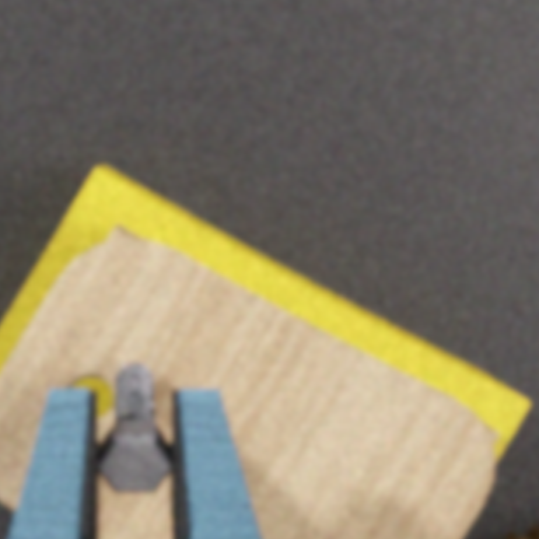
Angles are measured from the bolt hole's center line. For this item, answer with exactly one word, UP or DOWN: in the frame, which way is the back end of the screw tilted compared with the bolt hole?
DOWN

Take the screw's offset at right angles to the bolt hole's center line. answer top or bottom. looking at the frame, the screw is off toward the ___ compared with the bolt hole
top

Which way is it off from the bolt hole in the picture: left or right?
Right
